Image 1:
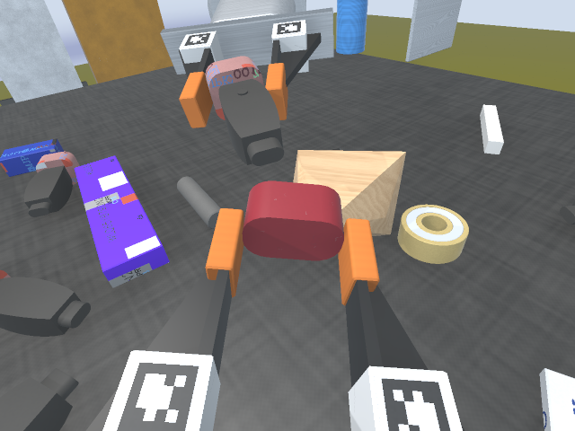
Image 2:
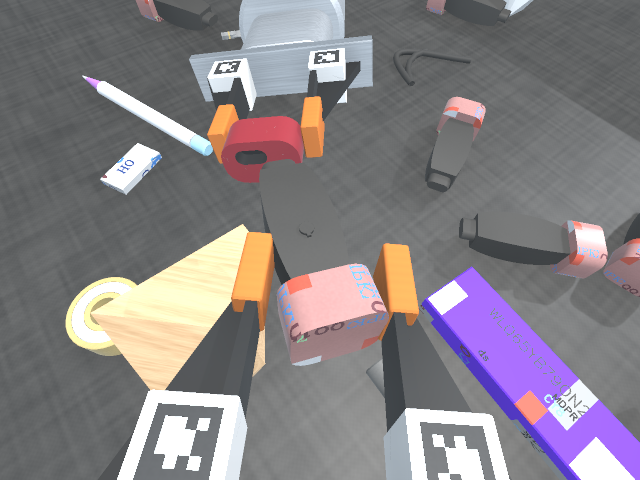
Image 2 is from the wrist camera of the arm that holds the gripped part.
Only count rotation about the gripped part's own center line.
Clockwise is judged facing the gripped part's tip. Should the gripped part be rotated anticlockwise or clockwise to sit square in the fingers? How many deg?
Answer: anticlockwise, 2°
